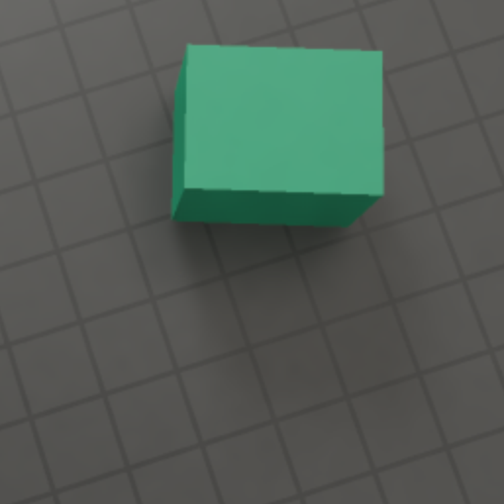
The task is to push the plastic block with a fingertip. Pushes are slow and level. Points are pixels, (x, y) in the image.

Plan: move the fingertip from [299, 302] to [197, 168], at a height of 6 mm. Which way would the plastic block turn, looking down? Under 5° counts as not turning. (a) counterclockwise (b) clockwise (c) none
b
